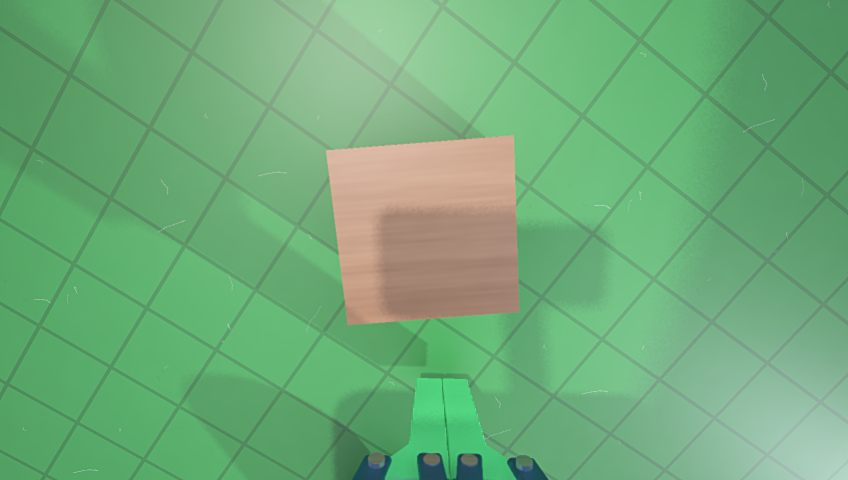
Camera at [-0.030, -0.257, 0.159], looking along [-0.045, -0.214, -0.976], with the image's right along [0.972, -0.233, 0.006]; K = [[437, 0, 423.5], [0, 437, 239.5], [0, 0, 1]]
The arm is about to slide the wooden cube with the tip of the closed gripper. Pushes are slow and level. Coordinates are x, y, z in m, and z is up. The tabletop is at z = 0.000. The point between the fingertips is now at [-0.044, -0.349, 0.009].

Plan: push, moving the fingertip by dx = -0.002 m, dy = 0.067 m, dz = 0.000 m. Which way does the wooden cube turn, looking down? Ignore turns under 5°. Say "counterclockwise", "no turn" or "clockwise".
clockwise
